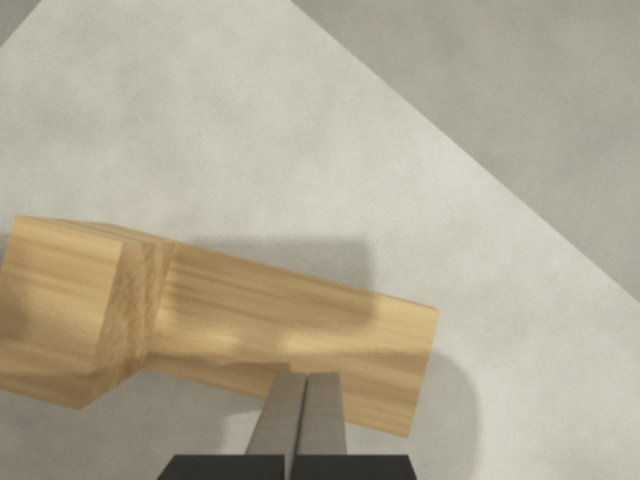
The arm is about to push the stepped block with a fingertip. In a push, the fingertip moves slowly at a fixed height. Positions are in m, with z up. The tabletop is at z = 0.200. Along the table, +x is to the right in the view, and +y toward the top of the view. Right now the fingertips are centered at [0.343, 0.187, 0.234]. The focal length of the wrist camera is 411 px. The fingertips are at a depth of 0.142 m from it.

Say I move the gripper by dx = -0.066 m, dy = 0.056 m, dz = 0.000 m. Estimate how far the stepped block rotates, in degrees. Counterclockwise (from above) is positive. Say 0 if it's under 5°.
15

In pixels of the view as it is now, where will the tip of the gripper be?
[119, 240]

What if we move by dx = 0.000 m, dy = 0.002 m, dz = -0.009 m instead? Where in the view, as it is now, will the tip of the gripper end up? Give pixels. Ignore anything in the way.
[309, 388]

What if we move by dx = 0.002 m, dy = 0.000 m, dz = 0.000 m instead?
[313, 402]

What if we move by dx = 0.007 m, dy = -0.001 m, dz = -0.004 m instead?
[329, 400]

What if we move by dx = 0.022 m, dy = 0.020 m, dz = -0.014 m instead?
[367, 333]
